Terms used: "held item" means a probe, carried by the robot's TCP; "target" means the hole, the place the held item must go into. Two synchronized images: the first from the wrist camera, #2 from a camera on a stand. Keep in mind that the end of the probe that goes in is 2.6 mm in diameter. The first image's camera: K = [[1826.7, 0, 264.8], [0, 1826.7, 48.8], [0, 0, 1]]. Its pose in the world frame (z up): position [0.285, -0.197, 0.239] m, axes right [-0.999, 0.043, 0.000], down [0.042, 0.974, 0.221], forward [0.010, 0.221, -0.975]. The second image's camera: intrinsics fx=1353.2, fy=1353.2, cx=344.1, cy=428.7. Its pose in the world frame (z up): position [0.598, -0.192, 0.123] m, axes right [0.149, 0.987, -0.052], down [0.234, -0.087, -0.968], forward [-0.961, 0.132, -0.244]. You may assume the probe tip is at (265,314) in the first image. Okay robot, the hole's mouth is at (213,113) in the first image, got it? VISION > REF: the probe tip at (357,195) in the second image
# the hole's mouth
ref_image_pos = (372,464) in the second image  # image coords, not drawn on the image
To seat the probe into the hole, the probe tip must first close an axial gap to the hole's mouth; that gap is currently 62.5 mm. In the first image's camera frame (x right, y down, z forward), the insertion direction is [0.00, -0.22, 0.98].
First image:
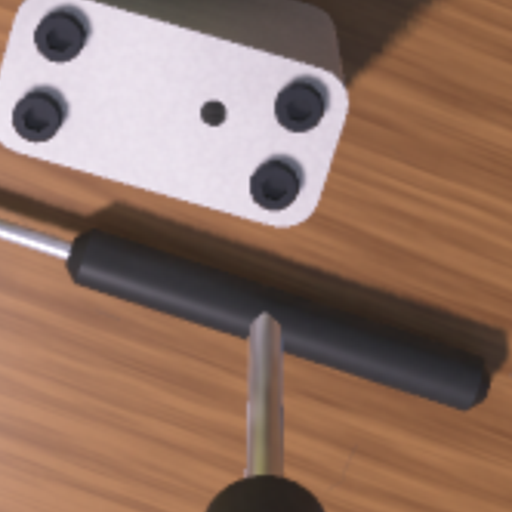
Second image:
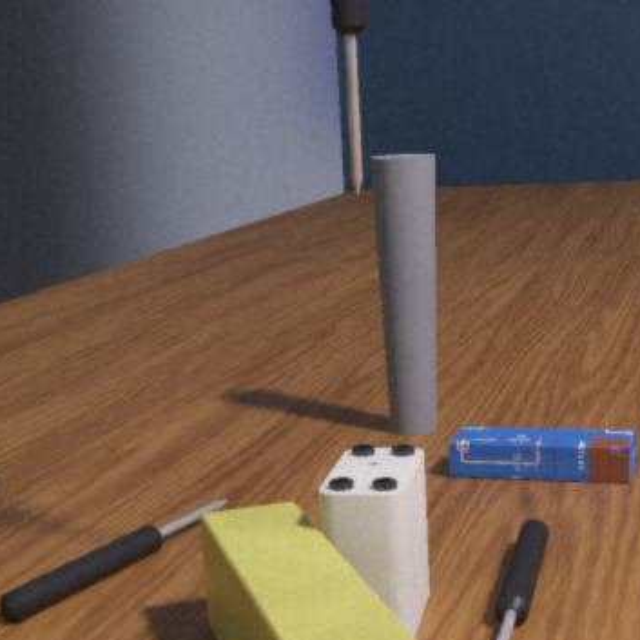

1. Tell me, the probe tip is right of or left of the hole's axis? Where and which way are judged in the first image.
right
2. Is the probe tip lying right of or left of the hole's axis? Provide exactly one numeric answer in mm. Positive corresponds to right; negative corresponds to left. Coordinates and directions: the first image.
5.9
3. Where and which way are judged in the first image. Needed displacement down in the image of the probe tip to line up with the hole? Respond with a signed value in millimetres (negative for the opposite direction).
-0.4
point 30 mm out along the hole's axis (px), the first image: (205,191)
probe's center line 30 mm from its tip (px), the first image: (265,481)
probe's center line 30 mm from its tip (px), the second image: (351,59)
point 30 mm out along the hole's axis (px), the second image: (366,339)
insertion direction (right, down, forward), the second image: [0.05, 0.97, 0.24]
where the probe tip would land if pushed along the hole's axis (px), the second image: (370,457)
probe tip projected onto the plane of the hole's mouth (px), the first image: (265,116)
